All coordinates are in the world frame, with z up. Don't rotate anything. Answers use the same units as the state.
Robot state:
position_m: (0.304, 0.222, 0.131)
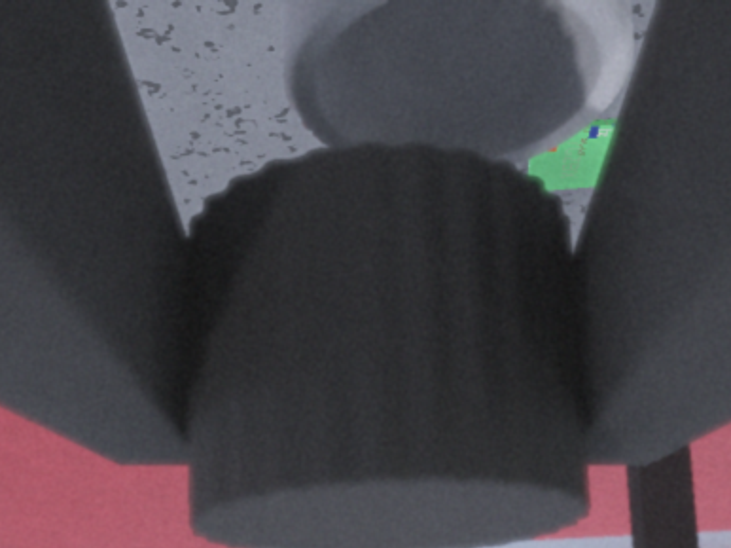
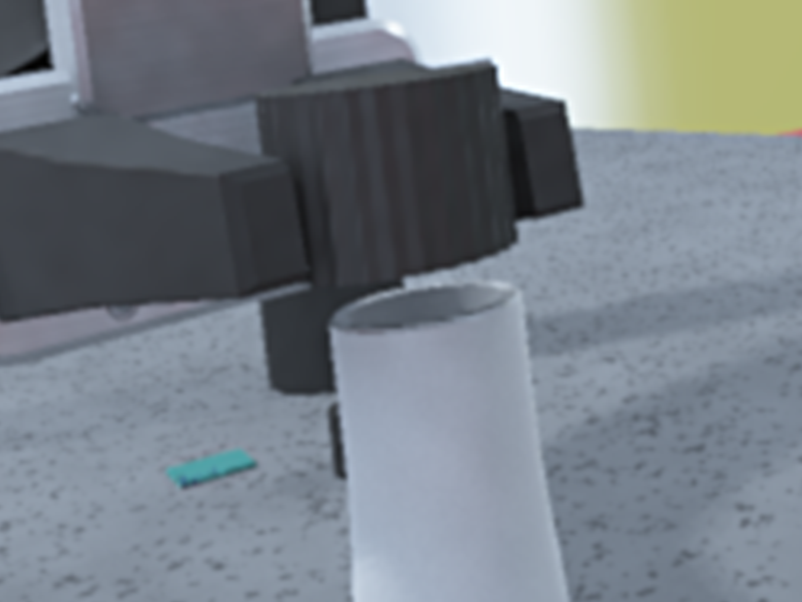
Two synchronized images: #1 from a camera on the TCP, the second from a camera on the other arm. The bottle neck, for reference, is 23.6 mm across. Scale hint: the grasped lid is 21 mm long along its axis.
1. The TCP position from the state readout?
(0.304, 0.222, 0.131)

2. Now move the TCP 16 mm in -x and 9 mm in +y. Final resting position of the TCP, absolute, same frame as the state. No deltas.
(0.288, 0.231, 0.131)
